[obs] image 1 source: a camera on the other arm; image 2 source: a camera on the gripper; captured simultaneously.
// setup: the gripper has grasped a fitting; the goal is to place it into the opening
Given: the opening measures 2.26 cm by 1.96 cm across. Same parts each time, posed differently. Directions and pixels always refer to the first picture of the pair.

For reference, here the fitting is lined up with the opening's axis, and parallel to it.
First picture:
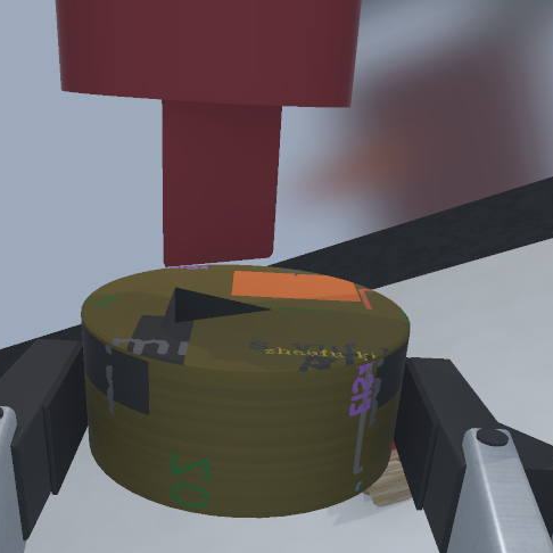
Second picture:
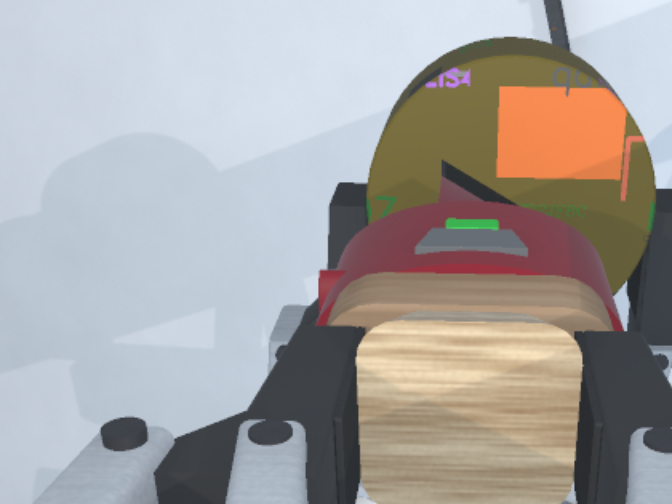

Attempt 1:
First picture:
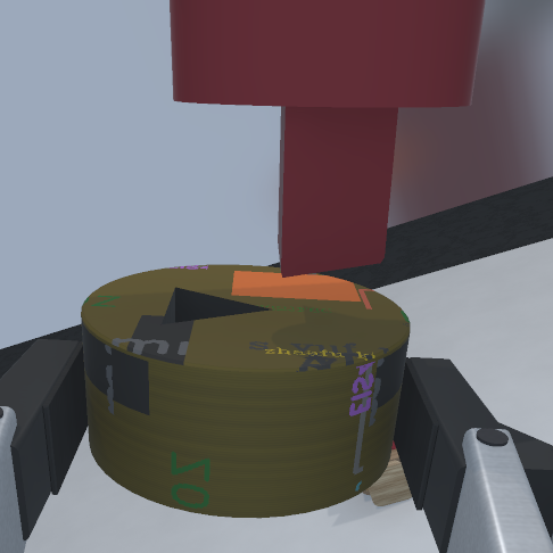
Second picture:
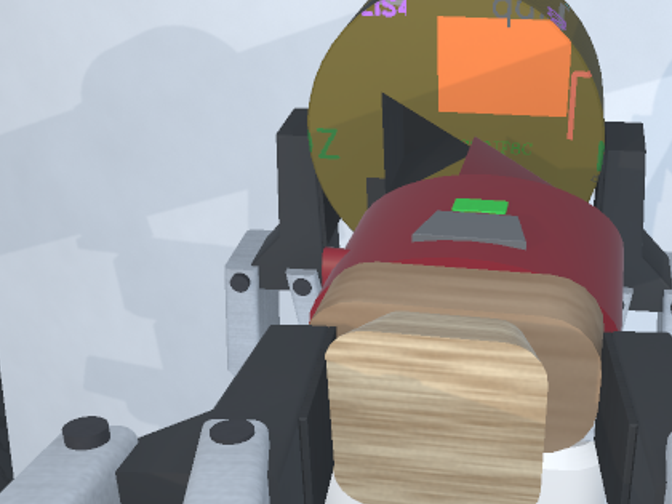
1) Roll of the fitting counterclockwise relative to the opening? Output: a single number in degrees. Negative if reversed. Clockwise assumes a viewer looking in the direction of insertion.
0
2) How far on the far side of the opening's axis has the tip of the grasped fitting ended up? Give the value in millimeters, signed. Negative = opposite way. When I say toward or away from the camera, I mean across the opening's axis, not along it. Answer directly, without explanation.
-4
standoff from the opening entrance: 10 mm

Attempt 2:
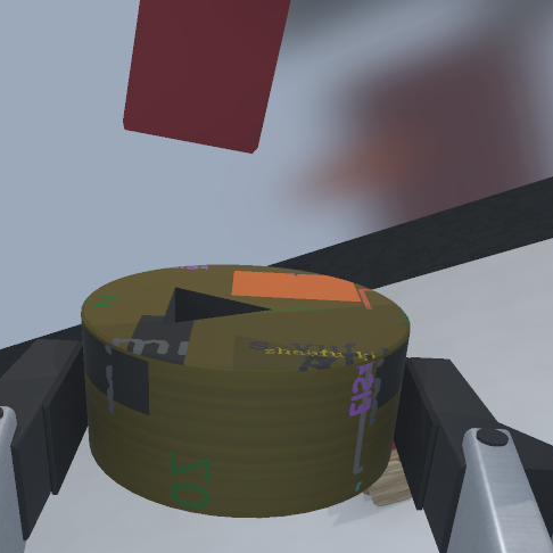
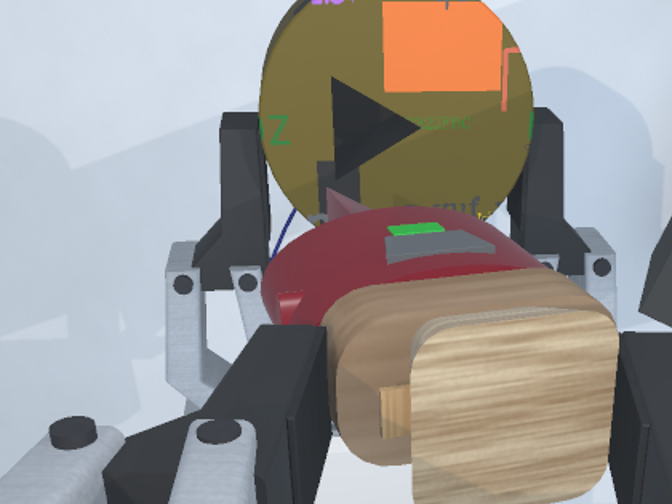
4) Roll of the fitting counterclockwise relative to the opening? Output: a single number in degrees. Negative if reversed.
0
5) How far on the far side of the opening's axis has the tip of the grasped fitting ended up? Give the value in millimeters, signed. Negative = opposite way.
-14
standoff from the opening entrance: 31 mm
